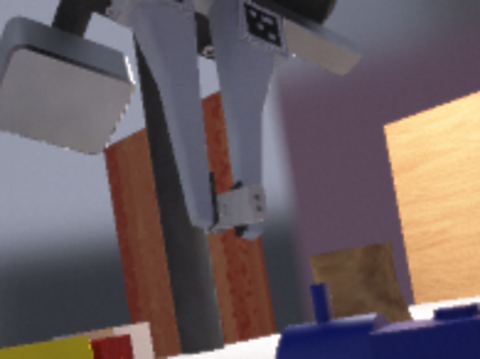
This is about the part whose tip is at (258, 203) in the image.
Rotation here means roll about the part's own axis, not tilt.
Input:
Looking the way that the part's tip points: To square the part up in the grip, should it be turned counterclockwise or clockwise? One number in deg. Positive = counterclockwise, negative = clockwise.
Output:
18
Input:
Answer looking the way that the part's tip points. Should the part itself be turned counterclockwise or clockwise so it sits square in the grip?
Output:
counterclockwise
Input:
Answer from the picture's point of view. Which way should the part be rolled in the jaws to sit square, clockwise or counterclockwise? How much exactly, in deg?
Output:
clockwise, 18°
